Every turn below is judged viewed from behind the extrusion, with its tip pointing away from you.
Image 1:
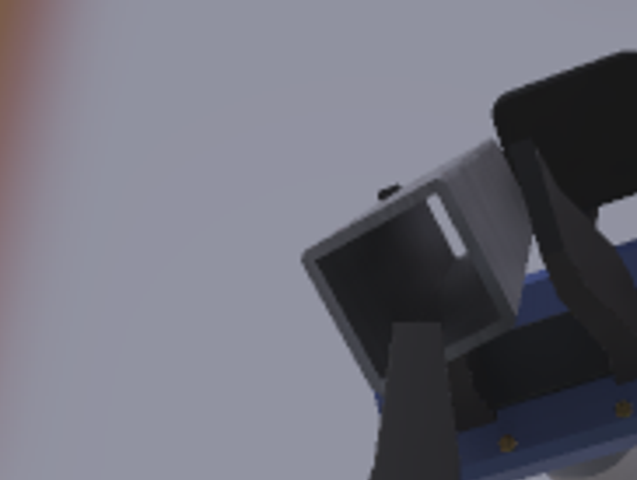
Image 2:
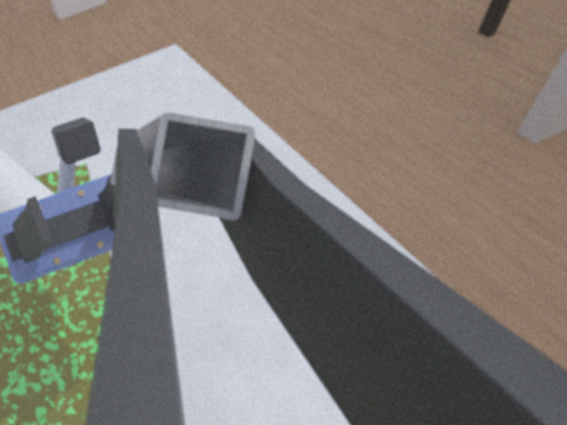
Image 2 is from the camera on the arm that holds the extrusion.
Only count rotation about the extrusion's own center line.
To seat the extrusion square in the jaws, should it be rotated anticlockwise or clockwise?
anticlockwise
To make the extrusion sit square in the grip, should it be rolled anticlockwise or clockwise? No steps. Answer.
anticlockwise
